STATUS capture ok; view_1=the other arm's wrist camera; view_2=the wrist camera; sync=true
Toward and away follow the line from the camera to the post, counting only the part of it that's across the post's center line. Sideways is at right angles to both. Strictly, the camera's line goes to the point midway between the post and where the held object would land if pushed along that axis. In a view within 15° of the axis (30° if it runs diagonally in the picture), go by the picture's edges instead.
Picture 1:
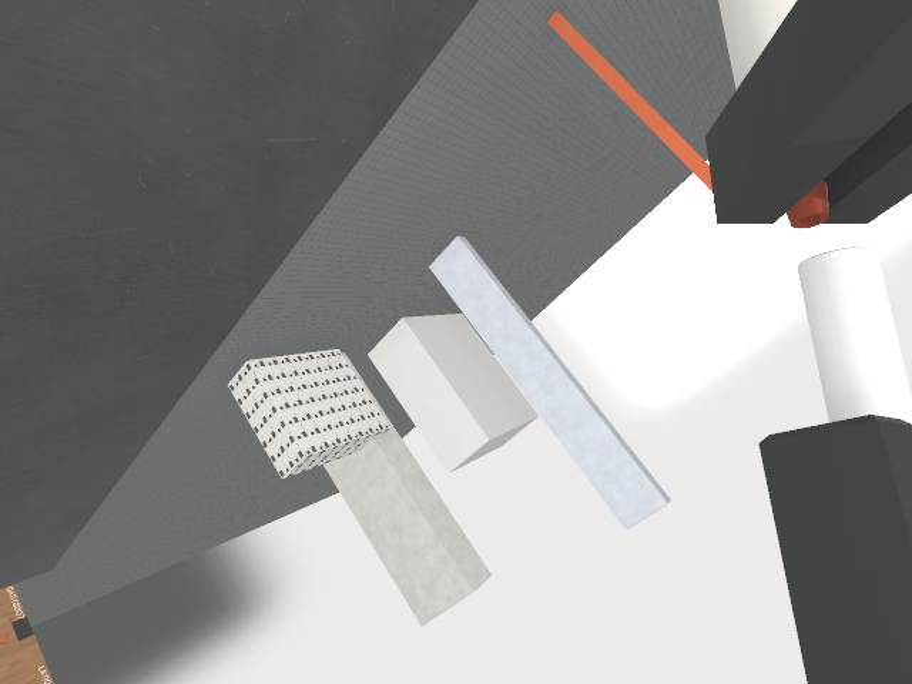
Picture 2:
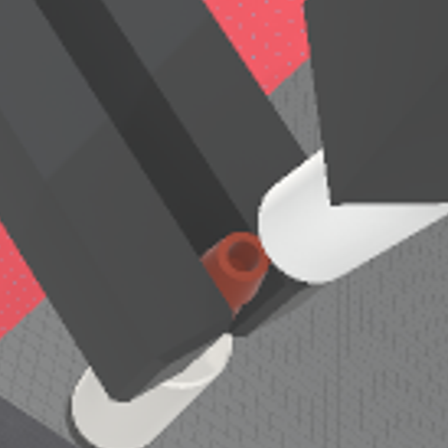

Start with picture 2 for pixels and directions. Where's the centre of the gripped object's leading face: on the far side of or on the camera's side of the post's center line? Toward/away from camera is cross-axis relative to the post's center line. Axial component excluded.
far side
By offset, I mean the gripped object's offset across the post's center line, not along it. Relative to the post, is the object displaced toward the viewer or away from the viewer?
Away from the viewer
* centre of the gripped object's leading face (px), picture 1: [835, 257]
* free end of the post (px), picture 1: [809, 220]
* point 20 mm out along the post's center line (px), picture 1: [831, 316]
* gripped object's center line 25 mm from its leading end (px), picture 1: [863, 384]
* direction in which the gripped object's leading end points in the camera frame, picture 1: [-0.09, -0.98, 0.19]
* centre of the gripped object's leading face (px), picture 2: [309, 229]
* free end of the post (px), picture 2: [243, 256]
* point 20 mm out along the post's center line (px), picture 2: [306, 180]
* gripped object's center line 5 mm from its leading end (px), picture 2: [332, 214]
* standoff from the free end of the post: 6.8 mm
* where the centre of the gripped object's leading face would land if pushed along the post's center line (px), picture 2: [287, 253]
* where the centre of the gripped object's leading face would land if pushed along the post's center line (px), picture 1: [827, 226]
